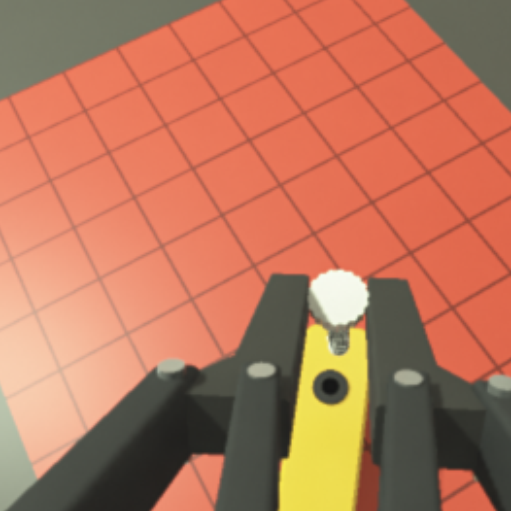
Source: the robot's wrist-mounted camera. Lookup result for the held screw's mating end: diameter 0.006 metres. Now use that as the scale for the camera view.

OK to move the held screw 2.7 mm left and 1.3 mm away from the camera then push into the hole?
Yes. It's already straight, so go ahead.
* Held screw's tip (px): (338, 346)
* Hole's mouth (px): (330, 386)
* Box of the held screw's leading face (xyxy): [328, 337, 349, 356]
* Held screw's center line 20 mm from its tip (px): (338, 316)
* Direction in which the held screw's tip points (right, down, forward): [0.07, 0.41, 0.91]
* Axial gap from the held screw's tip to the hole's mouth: 44.0 mm
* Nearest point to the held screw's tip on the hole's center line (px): (329, 342)
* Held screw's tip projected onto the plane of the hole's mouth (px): (338, 389)
